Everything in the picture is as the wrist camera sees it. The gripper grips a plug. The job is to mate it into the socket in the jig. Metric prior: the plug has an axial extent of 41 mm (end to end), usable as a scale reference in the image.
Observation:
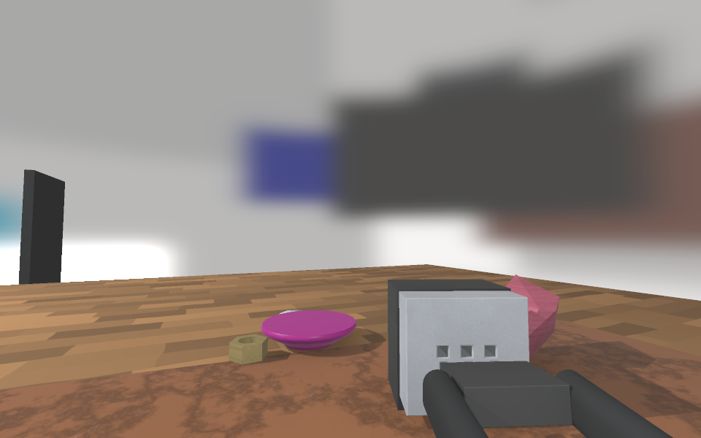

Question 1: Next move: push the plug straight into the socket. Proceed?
Not yet. Swing the plug's back end 4 deg down in the image, pivoting on its leading end. Move the plug 3.7 mm right and 2.0 mm up in the image. Then guide it straight in.
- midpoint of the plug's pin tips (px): (468, 365)
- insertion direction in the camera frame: [-0.02, 0.05, 1.00]
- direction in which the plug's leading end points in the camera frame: [-0.05, 0.11, 0.99]
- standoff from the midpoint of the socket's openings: 10.9 mm
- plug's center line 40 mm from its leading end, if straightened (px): (514, 413)
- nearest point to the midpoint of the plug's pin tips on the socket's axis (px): (476, 360)
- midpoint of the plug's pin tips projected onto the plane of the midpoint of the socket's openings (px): (459, 356)
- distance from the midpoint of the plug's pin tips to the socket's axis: 4.2 mm
